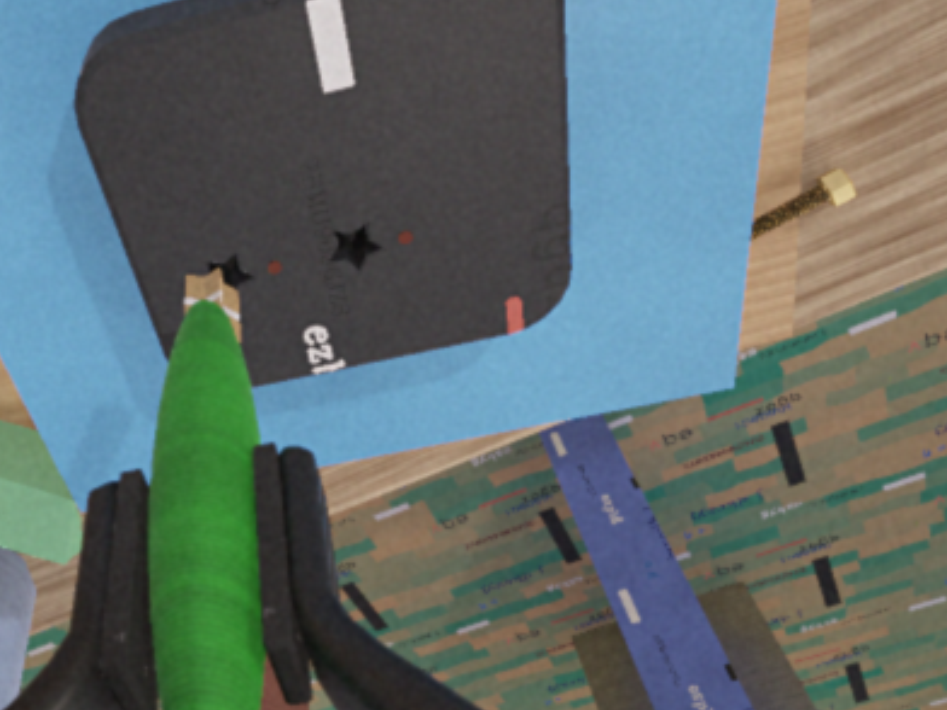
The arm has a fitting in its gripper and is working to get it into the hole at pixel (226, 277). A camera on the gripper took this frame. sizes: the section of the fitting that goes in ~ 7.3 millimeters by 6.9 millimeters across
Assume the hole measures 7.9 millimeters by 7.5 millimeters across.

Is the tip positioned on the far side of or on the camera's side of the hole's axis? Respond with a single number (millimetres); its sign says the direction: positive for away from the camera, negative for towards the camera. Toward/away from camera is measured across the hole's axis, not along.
-7.3
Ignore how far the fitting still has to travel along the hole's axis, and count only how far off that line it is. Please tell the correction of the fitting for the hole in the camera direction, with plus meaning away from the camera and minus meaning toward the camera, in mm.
+7.3 mm
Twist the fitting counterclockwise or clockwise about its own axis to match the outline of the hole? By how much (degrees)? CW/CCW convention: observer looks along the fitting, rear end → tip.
0 degrees
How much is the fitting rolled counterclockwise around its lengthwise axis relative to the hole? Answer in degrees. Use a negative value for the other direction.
0
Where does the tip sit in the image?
(209, 289)
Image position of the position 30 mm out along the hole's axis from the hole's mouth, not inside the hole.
(229, 409)
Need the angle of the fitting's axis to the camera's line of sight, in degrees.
33 degrees
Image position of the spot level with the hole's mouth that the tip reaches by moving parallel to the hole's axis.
(209, 235)
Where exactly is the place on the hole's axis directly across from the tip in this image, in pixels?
(227, 334)
